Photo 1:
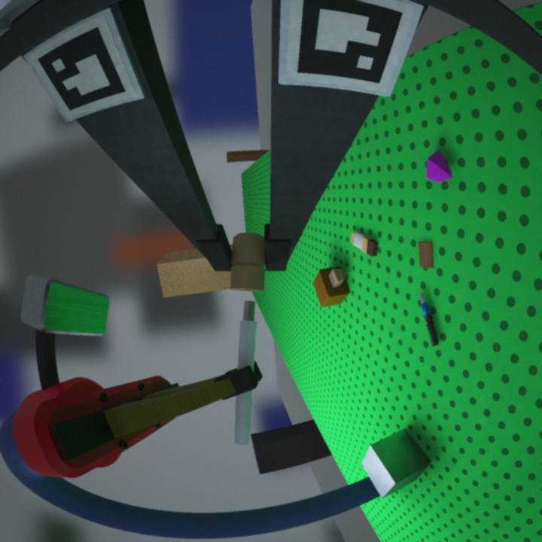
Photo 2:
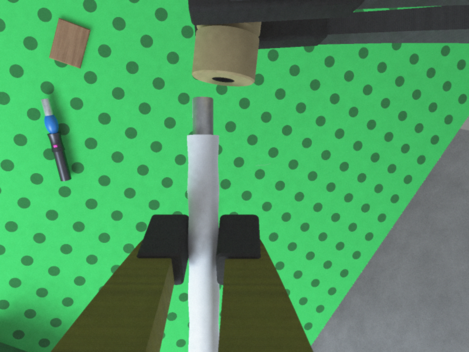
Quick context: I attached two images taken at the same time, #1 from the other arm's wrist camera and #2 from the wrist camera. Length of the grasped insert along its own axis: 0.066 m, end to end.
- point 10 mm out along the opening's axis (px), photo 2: [218, 123]
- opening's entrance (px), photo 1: [246, 290]
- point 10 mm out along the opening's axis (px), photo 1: [245, 313]
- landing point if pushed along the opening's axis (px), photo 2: [204, 78]
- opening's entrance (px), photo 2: [223, 79]
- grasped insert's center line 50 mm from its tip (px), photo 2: [204, 308]
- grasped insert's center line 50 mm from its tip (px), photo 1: [243, 411]
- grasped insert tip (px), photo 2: [202, 98]
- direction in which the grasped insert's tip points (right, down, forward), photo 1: [0.06, -0.97, 0.25]
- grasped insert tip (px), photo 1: [250, 301]

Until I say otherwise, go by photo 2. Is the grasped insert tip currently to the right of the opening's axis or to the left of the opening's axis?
left

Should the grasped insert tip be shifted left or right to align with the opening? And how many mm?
right, 4 mm
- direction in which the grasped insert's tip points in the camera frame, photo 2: [0.00, -1.00, -0.04]

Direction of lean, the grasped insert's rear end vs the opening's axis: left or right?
right
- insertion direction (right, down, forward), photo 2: [0.11, -0.99, -0.05]
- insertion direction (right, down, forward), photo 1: [0.04, -0.99, 0.14]
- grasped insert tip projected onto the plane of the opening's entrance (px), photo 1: [250, 291]
